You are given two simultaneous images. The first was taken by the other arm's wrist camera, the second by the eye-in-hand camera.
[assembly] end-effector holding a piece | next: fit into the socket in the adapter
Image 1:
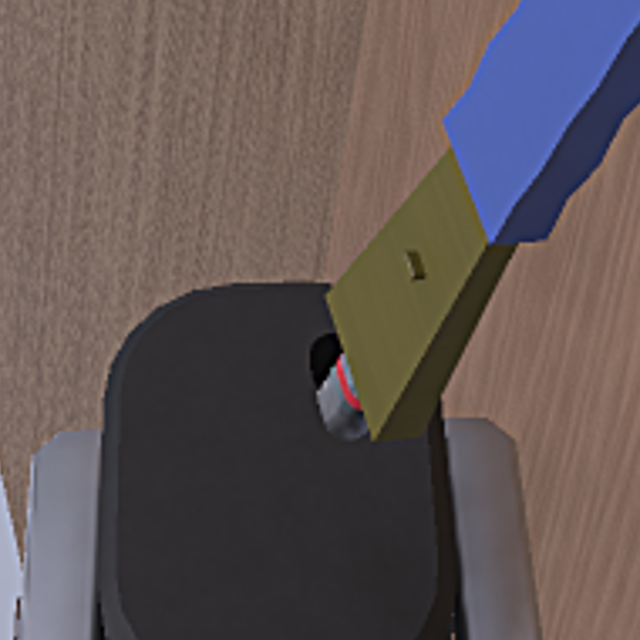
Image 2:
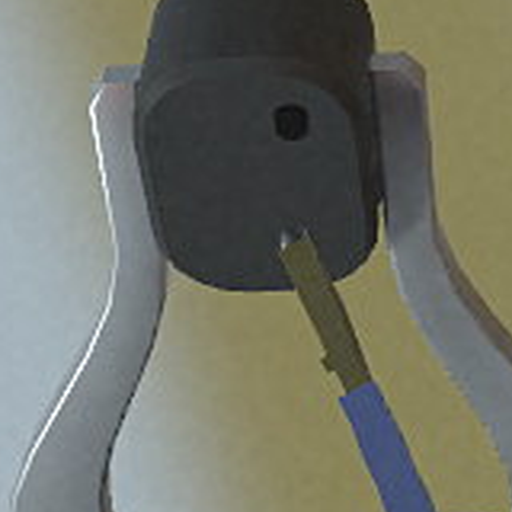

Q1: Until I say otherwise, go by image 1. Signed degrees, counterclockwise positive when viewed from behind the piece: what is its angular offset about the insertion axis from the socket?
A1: +14
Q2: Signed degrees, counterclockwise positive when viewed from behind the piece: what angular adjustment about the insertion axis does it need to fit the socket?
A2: -14
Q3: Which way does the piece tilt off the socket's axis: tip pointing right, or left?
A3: left
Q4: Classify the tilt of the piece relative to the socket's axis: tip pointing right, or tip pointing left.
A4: left
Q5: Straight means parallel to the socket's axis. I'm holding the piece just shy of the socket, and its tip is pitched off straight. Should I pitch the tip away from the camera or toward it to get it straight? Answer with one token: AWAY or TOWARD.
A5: AWAY
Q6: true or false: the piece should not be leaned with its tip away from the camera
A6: false
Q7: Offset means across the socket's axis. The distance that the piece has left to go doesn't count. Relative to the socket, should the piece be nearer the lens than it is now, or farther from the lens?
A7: Farther
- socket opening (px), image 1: [334, 362]
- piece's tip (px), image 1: [341, 411]
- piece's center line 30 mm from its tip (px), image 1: [551, 91]
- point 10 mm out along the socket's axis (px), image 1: [335, 274]
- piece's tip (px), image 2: [295, 242]
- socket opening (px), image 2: [291, 122]
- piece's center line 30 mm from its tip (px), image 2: [399, 483]
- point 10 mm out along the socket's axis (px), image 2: [283, 197]
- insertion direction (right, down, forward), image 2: [-0.03, -0.61, 0.79]
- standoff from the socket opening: 7 mm
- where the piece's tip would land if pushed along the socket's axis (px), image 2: [301, 186]
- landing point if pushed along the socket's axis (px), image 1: [341, 473]
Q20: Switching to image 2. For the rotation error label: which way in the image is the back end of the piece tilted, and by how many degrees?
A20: Right, 18°
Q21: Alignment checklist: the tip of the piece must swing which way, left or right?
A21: right
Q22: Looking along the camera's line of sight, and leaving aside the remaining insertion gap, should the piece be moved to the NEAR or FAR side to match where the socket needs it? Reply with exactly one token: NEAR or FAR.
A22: NEAR
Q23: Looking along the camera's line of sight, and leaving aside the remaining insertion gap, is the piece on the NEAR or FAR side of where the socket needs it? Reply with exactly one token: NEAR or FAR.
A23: FAR
